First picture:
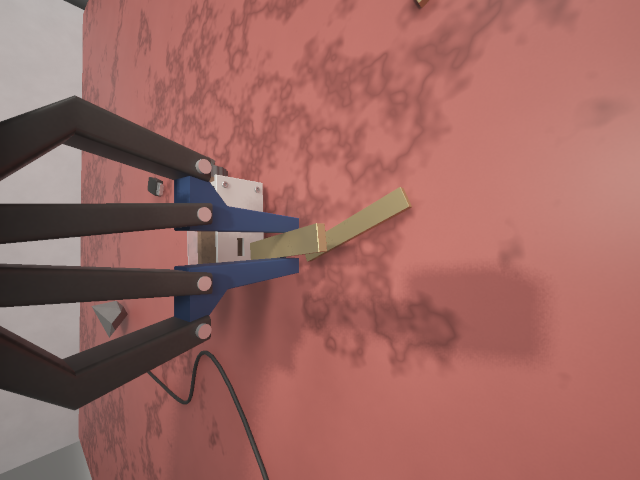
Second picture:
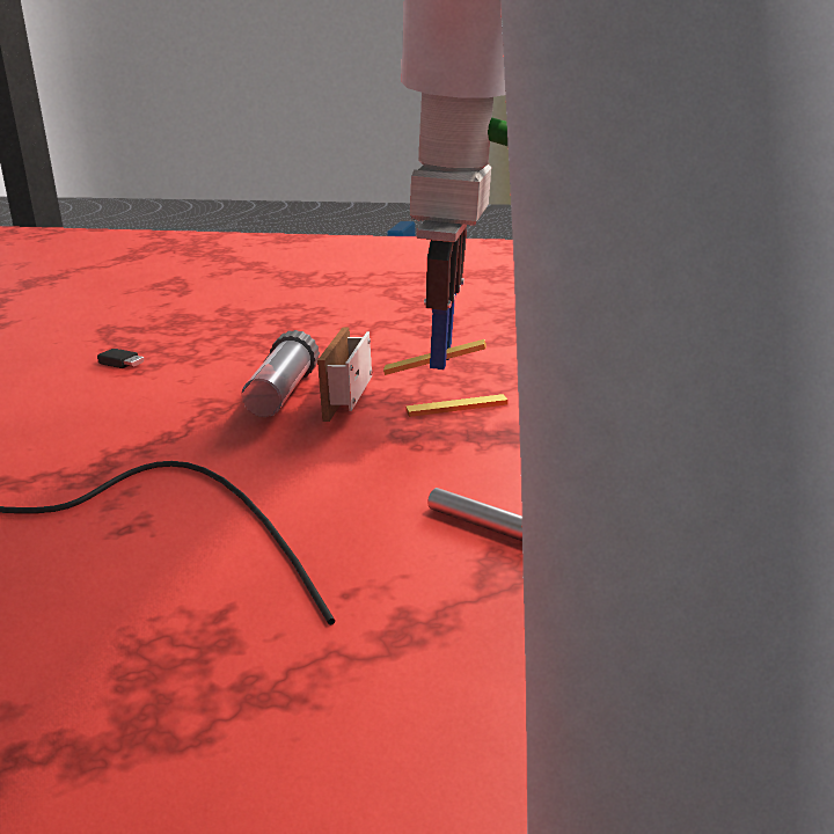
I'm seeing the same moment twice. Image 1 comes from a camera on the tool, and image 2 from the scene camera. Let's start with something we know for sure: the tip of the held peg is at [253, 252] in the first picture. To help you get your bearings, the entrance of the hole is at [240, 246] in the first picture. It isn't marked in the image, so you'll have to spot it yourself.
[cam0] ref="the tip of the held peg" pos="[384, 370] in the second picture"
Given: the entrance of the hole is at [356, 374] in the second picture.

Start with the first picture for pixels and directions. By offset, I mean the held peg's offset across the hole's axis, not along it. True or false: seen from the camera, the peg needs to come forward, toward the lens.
False

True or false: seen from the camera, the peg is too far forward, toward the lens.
True

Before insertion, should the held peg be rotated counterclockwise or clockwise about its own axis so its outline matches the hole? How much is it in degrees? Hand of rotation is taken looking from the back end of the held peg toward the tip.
0°

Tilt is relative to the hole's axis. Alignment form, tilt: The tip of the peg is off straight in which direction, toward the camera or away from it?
The tip is off straight by 15° away from the camera.

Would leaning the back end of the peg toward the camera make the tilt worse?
Yes

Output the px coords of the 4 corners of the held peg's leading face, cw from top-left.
[249, 243], [255, 242], [257, 260], [250, 261]

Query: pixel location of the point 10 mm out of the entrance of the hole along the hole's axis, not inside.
[249, 246]

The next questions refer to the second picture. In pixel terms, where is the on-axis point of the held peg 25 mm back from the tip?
[419, 361]

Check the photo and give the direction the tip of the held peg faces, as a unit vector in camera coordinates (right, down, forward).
[-0.95, 0.24, 0.19]

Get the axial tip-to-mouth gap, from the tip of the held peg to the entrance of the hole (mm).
20.7

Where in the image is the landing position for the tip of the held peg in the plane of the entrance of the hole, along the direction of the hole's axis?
[355, 369]

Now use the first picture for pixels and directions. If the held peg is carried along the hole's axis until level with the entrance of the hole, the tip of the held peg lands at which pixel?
[233, 251]

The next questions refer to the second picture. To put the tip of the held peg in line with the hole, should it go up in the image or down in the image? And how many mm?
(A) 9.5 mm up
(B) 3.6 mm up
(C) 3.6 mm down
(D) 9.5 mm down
C

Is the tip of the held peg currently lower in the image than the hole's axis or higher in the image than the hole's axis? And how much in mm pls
3.6 mm higher
